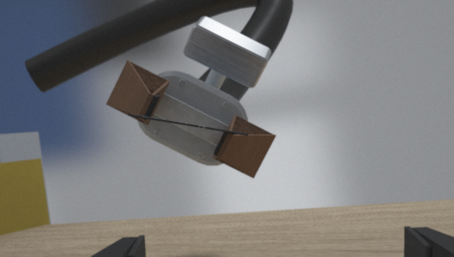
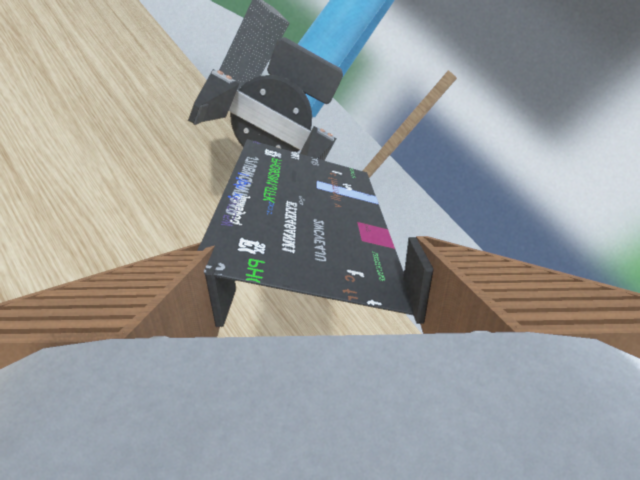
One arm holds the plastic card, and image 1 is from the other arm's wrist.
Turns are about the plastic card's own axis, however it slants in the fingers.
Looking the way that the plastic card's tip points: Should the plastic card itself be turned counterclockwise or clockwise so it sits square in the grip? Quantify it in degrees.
17° counterclockwise
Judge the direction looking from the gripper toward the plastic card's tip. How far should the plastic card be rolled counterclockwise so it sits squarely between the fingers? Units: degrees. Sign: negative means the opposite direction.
17
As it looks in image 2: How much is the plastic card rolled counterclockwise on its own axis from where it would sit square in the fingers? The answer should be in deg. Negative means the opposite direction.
-17
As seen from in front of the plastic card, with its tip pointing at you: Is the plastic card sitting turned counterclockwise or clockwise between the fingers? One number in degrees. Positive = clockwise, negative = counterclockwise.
-17
